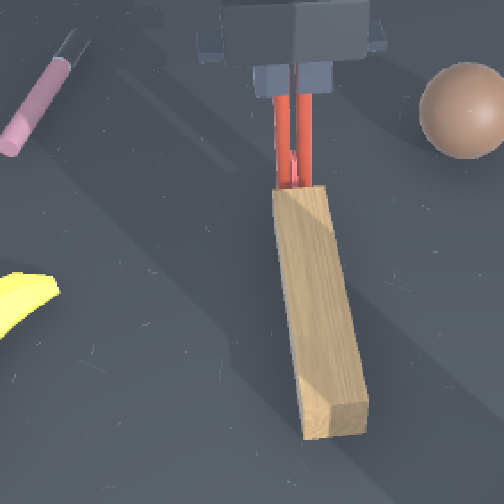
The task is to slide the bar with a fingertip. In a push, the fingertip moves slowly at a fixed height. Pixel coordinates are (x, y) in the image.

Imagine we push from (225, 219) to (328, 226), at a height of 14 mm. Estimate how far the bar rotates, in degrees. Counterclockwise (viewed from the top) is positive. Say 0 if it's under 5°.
-25
